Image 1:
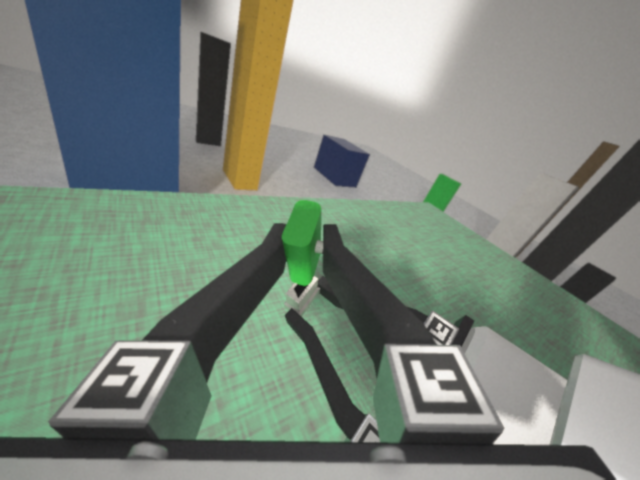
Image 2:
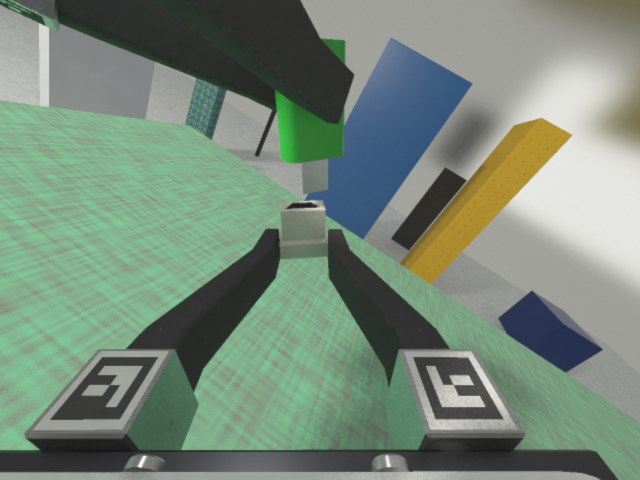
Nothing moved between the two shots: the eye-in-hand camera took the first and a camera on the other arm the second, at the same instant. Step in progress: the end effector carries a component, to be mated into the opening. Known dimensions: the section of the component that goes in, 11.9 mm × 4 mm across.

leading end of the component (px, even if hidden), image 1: x=306, y=274
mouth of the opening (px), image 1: x=301, y=285
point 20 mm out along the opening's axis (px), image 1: x=301, y=270
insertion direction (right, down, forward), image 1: [-0.05, 0.55, 0.83]
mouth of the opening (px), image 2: x=302, y=205
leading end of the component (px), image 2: x=313, y=190
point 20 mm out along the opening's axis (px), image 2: x=301, y=159
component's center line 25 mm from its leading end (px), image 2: x=311, y=127
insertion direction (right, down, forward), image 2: [-0.01, 0.84, 0.54]
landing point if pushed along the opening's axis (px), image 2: x=313, y=204
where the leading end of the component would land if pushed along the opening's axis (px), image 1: x=306, y=279
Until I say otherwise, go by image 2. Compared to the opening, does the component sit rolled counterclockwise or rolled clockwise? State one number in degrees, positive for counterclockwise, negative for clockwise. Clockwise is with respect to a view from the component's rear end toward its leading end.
20
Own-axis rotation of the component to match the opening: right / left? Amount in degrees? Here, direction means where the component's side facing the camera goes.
left, 20 deg
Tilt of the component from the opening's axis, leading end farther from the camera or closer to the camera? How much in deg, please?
closer, 2 deg
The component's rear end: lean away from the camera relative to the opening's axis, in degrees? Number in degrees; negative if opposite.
2
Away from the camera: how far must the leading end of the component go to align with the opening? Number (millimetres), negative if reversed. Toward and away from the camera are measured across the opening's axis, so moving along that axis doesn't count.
-0.5
